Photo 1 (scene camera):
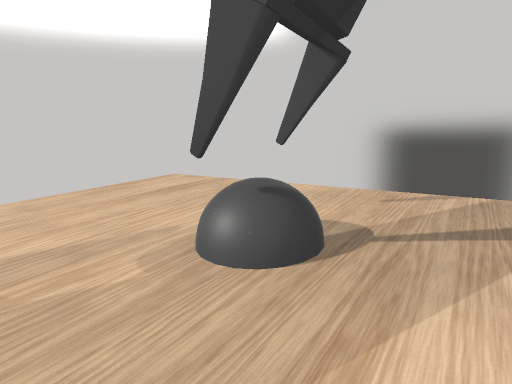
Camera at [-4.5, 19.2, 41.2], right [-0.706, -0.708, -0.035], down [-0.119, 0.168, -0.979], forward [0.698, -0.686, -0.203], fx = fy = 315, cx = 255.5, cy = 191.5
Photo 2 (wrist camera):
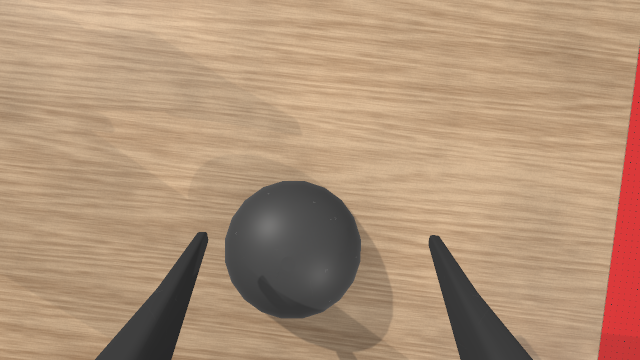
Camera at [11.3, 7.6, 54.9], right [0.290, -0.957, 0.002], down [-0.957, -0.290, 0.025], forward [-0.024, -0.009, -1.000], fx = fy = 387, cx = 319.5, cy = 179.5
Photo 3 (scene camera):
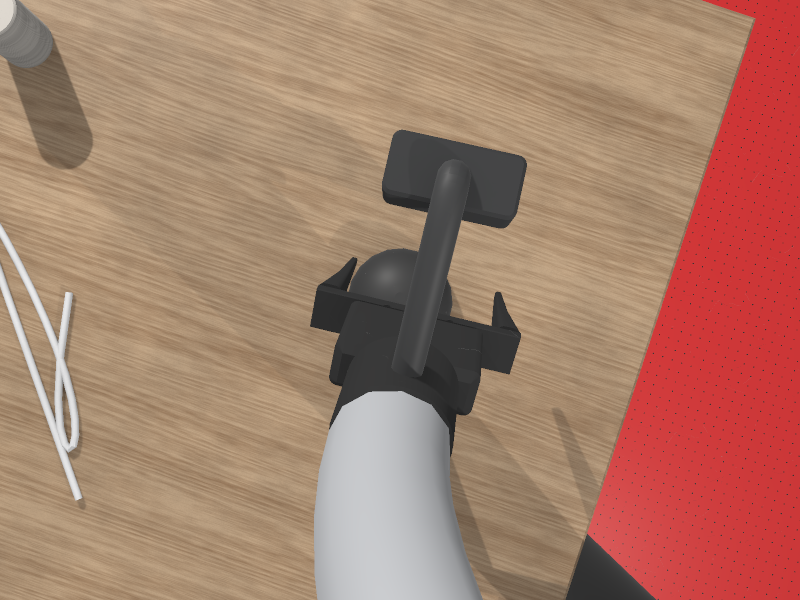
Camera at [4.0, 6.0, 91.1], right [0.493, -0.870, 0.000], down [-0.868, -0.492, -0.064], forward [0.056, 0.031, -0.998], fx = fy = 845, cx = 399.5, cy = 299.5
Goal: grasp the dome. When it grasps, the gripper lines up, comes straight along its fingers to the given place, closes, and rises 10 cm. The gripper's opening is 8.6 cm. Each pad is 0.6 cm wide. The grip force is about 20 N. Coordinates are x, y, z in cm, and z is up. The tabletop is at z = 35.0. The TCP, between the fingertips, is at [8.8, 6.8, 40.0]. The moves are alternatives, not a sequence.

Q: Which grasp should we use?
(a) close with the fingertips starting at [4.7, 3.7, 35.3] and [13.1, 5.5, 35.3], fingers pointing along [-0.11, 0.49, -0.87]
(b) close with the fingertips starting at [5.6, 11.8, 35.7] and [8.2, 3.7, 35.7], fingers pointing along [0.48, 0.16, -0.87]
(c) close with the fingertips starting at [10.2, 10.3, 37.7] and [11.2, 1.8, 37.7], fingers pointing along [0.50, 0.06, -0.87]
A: (b)
